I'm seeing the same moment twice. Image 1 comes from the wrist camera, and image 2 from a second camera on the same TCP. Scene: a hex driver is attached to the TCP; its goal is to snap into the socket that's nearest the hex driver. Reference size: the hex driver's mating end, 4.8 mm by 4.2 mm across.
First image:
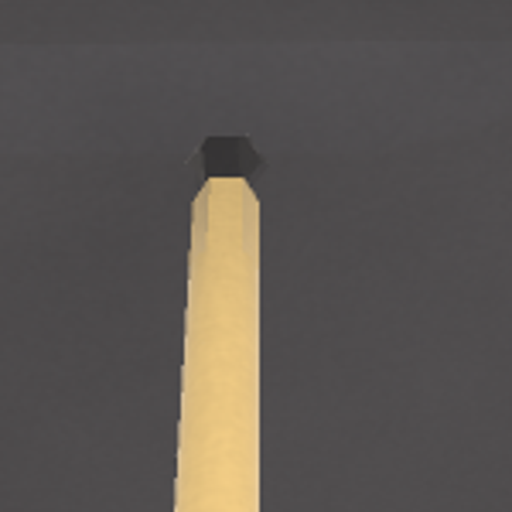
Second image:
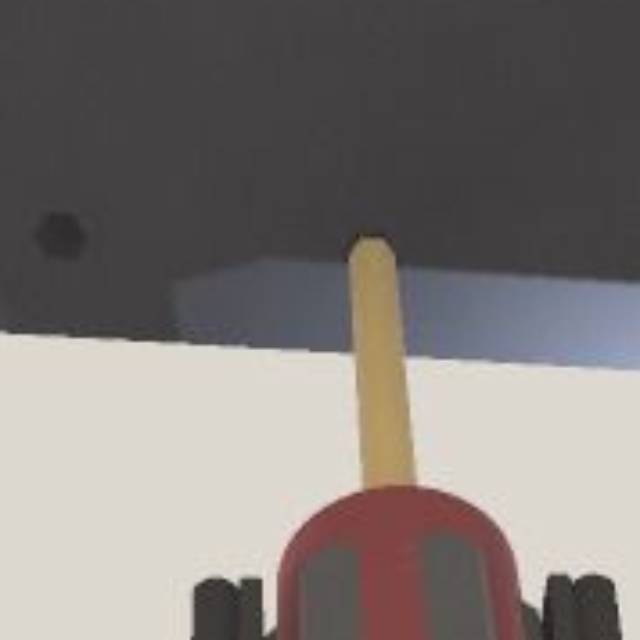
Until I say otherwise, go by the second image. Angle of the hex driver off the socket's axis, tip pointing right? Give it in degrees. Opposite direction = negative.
-7

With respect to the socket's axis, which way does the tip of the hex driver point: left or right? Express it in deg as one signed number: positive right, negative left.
-7

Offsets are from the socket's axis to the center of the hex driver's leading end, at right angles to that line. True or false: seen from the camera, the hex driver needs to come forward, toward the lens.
False

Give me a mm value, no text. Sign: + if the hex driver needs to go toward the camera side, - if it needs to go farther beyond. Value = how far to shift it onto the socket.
-1

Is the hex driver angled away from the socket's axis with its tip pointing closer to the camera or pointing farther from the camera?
closer

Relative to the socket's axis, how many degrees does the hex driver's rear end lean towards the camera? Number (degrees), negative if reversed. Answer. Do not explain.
-9
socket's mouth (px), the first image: [225, 165]
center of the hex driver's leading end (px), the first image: [226, 199]
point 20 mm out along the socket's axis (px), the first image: [248, 360]
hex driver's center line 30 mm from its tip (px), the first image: [218, 464]
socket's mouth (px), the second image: [371, 255]
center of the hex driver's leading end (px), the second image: [371, 255]
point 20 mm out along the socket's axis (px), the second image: [360, 319]
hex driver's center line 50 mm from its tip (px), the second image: [393, 533]
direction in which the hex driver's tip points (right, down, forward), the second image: [-0.01, -0.63, 0.78]
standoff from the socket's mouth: 3 mm
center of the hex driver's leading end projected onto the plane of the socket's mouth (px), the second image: [373, 246]
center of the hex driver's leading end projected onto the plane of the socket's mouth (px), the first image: [223, 175]
